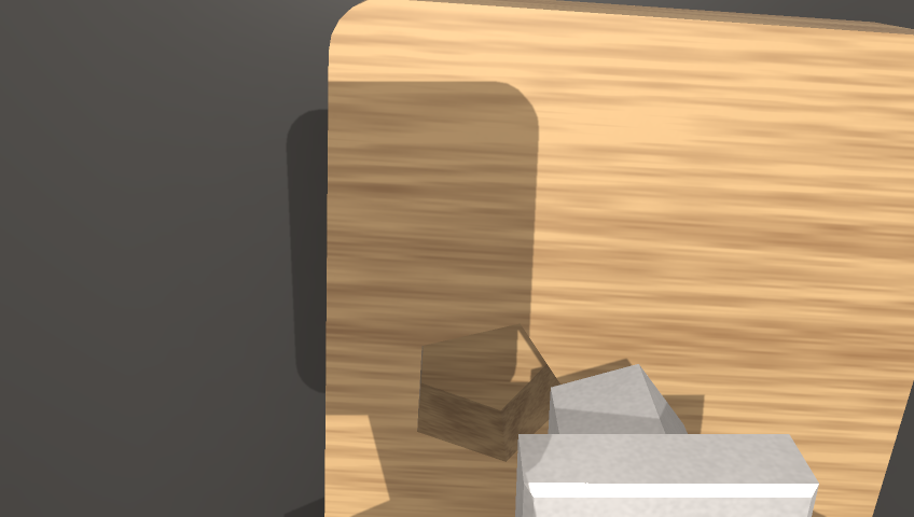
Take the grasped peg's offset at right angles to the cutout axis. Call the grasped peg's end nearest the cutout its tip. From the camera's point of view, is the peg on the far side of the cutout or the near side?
The far side

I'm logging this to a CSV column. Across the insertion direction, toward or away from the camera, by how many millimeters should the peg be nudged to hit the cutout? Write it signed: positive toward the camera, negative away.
4.8

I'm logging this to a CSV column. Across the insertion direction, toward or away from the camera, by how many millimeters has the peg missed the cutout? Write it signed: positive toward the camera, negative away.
-4.8

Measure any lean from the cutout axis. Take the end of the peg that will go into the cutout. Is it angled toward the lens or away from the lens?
Toward the lens

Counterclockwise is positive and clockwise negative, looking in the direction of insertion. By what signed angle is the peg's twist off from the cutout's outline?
+4°

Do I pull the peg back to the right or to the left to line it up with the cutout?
left
